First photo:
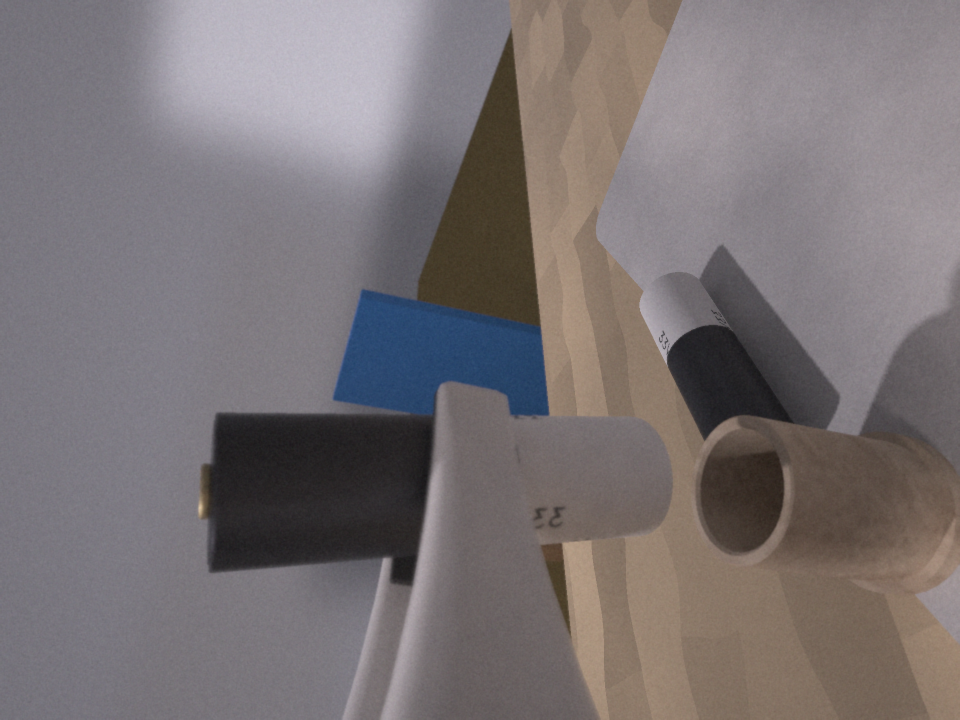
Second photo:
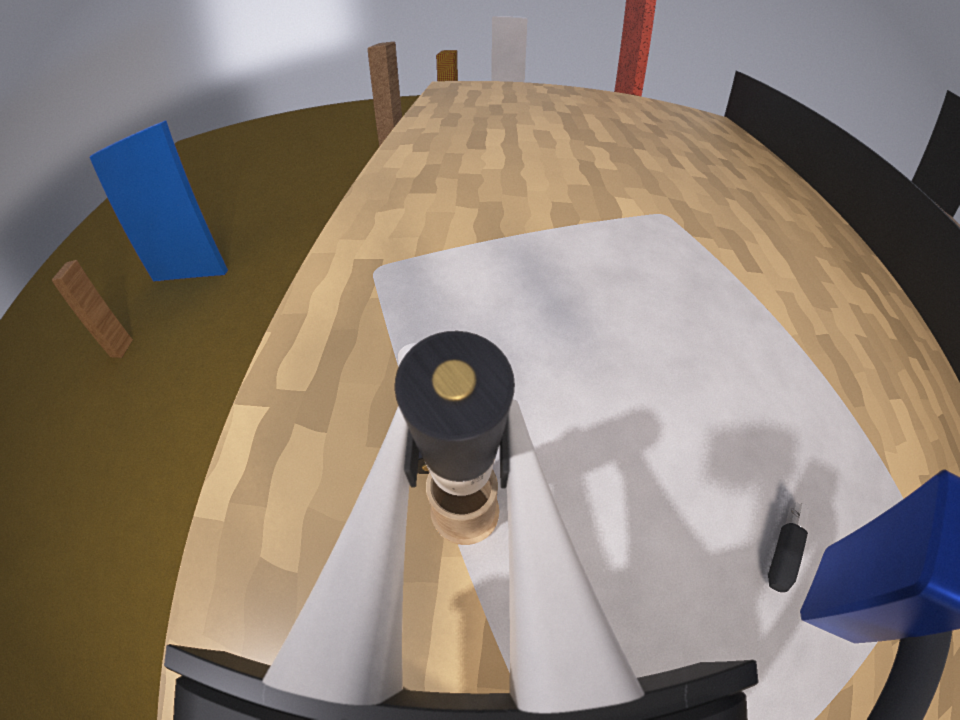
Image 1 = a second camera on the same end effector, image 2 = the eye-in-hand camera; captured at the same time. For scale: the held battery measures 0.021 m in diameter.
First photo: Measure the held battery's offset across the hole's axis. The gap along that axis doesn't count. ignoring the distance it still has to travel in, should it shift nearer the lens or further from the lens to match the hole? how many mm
further from the lens, 1.1 mm

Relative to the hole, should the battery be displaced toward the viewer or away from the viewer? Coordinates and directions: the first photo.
Away from the viewer

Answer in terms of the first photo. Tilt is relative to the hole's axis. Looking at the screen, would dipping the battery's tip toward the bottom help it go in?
Yes

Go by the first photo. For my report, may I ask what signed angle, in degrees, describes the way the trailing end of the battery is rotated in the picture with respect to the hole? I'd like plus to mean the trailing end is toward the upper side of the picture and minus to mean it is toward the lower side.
-9°

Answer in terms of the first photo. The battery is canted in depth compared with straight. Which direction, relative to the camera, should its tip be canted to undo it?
Toward the camera
